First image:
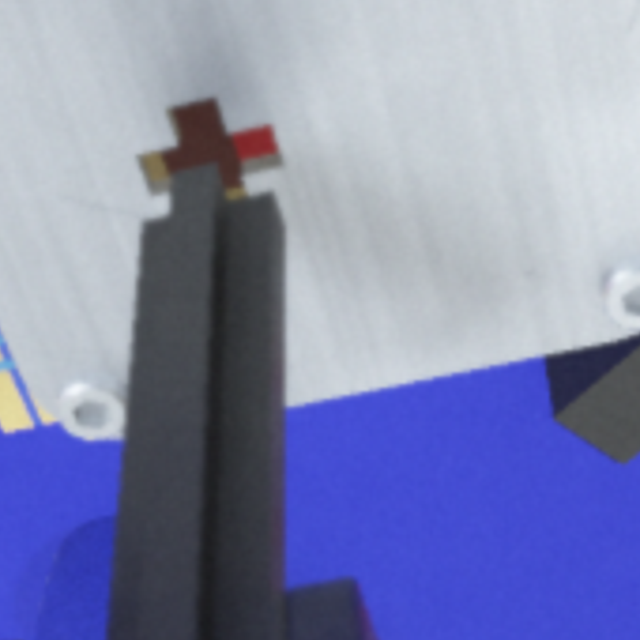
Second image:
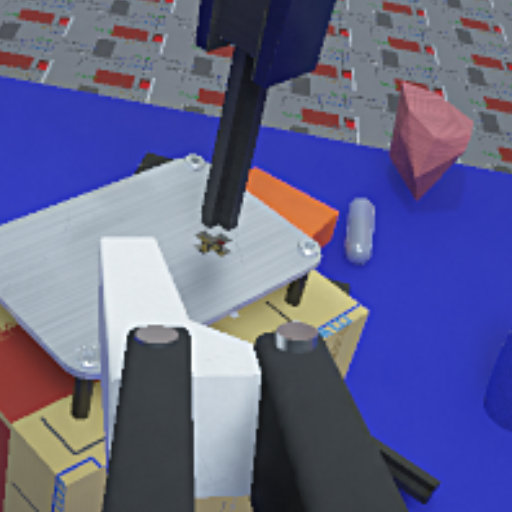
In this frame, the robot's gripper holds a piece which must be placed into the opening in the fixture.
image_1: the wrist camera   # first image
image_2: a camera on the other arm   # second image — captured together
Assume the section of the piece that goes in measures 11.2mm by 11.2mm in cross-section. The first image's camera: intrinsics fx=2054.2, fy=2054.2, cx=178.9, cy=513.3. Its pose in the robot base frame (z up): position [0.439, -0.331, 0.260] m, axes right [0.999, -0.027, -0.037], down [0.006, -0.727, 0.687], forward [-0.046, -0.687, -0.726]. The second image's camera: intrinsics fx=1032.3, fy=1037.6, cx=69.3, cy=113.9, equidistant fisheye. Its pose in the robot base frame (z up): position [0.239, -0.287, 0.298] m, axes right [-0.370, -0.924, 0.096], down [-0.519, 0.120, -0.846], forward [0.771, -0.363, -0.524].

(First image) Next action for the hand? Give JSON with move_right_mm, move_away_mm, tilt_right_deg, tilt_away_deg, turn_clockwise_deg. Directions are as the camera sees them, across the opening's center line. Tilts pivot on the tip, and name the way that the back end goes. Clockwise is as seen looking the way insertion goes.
{"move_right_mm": -0.5, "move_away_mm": -0.5, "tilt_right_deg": 0, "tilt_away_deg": 0, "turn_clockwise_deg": 1}

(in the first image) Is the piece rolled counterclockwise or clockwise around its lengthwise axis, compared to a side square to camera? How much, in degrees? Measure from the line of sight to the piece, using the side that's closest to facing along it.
18.8° counterclockwise
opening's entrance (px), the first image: (210, 160)
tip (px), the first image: (213, 223)
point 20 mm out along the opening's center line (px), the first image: (203, 306)
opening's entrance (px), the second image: (212, 243)
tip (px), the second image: (218, 219)
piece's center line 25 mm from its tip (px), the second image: (234, 146)
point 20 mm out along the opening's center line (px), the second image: (225, 187)
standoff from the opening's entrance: 8.3 mm
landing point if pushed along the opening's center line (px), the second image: (213, 242)
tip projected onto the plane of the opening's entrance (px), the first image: (216, 165)
